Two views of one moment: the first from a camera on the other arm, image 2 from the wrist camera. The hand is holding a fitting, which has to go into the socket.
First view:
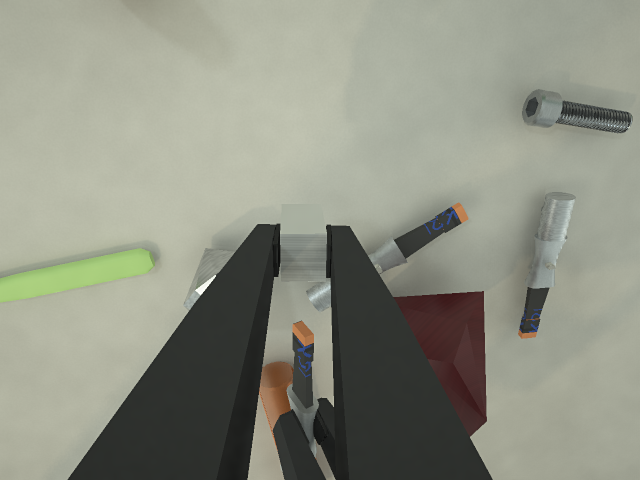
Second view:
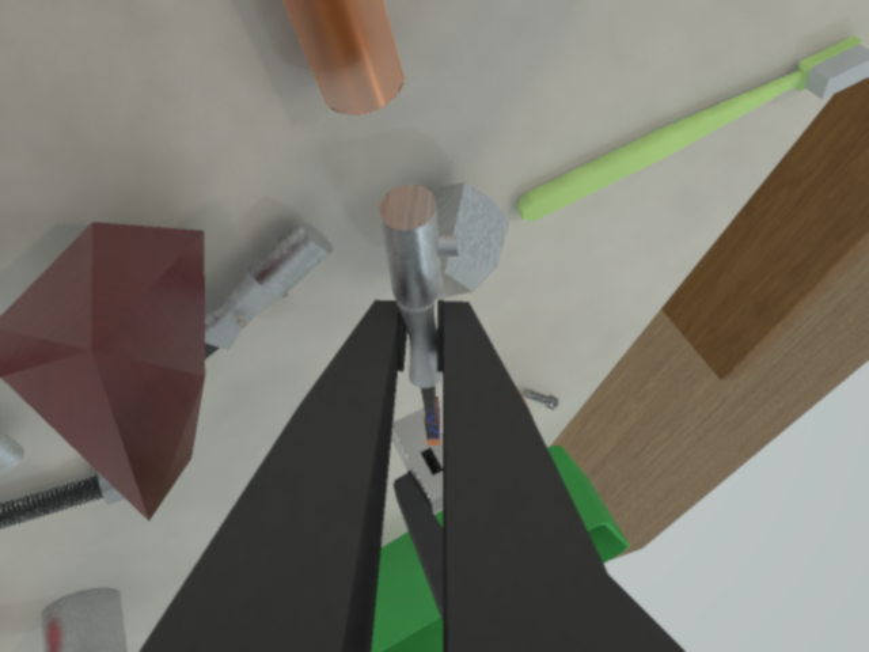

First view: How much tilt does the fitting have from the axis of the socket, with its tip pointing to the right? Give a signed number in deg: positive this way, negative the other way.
+0.4

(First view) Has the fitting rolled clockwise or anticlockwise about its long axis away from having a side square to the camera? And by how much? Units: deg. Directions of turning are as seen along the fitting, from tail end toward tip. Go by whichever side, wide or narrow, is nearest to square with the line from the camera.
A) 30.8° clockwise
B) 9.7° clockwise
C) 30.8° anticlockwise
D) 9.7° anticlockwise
A

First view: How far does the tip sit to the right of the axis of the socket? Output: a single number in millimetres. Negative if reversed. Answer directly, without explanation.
-0.4

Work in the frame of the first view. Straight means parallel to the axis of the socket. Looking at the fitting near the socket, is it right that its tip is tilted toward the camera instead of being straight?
Yes

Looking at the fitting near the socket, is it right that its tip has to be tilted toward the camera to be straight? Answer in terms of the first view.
No

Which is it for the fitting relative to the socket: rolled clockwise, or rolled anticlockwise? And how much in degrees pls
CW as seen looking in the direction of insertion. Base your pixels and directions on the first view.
28.9° clockwise

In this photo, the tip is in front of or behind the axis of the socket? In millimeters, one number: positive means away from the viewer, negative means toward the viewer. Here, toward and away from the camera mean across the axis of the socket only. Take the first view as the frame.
-0.3

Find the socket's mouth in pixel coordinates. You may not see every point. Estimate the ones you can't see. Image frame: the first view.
(304, 266)

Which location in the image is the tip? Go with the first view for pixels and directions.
(303, 328)

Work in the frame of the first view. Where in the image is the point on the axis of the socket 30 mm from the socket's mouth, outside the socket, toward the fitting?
(304, 342)

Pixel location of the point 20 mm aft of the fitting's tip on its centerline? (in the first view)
(302, 369)

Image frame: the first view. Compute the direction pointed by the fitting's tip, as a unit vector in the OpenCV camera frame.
[0.03, -0.86, -0.51]

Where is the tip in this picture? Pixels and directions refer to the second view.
(434, 433)

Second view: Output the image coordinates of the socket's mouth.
(431, 461)

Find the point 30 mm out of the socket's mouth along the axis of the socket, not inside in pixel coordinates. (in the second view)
(432, 424)

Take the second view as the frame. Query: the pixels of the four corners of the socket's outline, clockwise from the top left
(419, 452), (430, 447), (443, 470), (432, 476)

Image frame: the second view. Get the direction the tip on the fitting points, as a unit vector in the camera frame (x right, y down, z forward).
[0.06, 0.64, 0.76]

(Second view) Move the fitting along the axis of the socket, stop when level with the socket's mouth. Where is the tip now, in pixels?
(433, 461)

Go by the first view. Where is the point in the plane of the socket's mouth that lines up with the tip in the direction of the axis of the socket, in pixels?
(303, 266)
